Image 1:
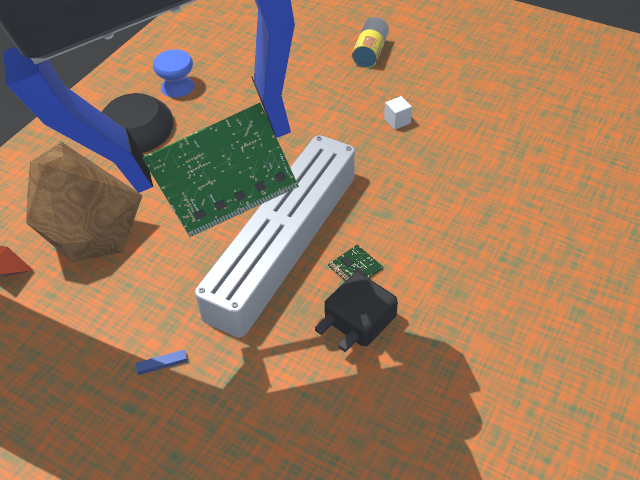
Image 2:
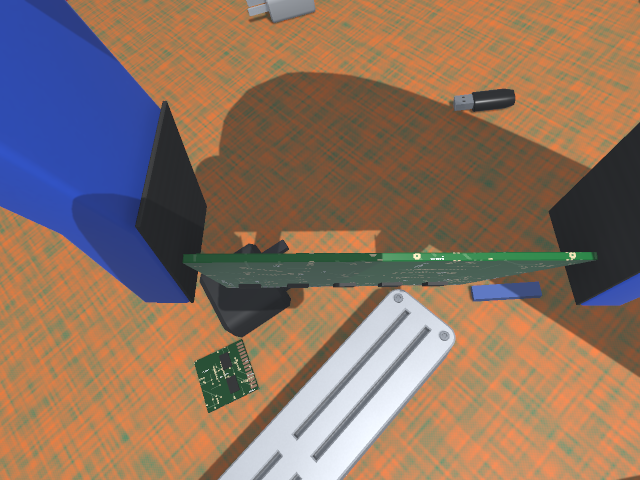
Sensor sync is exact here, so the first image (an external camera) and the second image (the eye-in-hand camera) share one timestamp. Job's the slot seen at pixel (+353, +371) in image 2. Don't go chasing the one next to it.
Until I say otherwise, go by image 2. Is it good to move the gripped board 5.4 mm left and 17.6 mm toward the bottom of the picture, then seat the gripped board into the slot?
Not yet. Tilt the gripped board's top 15° left and 15° toward the top of the picture, pivoting on its lower end. Roll it 45° counterclockwise, as seen from its top. Then make that move, and push it straight in.

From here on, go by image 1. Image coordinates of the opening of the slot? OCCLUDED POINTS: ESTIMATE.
[256, 260]

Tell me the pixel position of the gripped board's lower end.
[244, 211]

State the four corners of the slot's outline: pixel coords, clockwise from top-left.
[280, 224], [283, 226], [229, 299], [226, 297]

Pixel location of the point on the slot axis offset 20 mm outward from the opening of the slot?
[253, 243]

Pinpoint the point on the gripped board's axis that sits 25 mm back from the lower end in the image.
[228, 181]

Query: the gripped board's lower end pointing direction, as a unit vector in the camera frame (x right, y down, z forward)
[0.35, 0.73, 0.59]

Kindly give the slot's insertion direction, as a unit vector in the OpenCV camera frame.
[0.03, 0.64, 0.77]

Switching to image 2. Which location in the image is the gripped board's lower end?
[346, 284]

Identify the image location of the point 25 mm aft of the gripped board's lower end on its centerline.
[360, 276]

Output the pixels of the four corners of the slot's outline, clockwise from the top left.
[404, 310], [408, 313], [298, 437], [294, 432]

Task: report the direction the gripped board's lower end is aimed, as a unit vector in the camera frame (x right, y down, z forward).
[-0.09, 0.18, 0.98]

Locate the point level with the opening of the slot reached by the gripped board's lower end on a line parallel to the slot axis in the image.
[363, 333]

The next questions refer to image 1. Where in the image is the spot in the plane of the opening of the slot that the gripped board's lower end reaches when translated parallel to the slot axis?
[254, 280]

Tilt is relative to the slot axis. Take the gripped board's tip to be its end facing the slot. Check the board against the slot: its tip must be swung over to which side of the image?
Left

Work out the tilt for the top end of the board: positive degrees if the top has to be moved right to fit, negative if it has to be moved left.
+16°

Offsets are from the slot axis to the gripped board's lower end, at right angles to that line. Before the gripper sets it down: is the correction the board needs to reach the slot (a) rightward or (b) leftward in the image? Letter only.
a
